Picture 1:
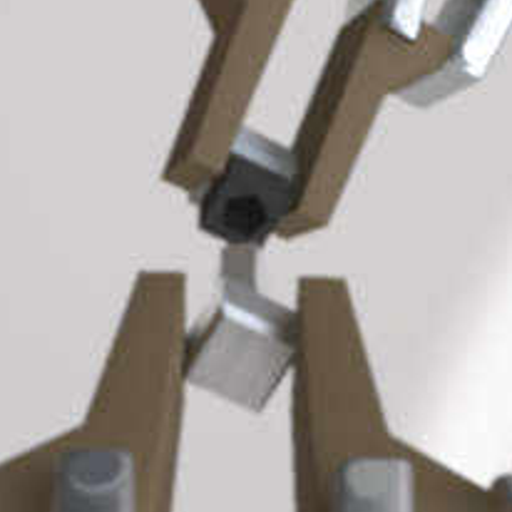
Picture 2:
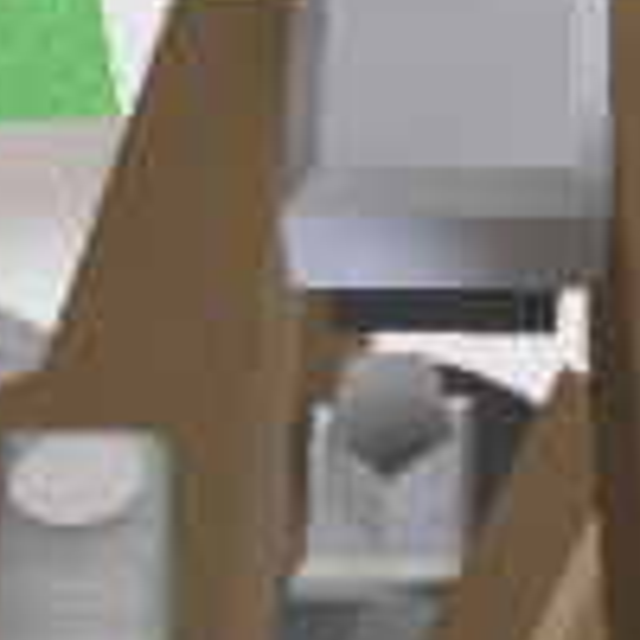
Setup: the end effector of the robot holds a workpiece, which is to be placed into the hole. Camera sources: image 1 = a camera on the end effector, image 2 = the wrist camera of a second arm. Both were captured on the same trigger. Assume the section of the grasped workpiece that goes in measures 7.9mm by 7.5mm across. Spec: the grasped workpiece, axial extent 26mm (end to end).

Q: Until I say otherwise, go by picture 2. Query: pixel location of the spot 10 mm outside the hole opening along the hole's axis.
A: x=444, y=280
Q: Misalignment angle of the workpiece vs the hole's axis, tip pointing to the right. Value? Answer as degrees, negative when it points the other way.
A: 2
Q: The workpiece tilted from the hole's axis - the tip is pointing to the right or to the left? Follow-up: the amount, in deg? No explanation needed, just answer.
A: Right, 2 degrees
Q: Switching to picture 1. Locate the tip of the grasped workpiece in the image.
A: x=241, y=265
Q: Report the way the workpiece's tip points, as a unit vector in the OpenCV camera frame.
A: [-0.02, -0.28, 0.96]
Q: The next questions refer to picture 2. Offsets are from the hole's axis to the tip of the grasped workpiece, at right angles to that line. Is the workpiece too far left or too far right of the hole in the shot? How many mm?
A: Left, 3 mm
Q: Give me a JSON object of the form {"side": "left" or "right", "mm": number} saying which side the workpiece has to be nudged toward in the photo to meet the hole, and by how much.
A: {"side": "right", "mm": 3}
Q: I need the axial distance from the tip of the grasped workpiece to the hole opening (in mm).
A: 25 mm
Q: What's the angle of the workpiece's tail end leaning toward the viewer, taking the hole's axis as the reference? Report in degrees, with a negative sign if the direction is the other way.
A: 0
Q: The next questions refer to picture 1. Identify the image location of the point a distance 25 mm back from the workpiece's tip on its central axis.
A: x=240, y=359
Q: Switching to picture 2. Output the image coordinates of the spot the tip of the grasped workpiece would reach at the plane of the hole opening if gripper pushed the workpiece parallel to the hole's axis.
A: x=385, y=273
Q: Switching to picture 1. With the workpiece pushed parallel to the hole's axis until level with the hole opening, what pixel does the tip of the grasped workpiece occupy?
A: x=236, y=193
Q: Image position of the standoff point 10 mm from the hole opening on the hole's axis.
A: x=246, y=242
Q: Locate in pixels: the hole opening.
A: x=244, y=215
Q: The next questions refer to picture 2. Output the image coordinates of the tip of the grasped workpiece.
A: x=391, y=409
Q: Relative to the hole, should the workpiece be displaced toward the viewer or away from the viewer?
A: Away from the viewer
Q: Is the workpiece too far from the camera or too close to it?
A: Too close to the camera, by 3 mm.
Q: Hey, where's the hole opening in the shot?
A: x=446, y=220
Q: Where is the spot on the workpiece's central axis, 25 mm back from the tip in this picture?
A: x=381, y=509
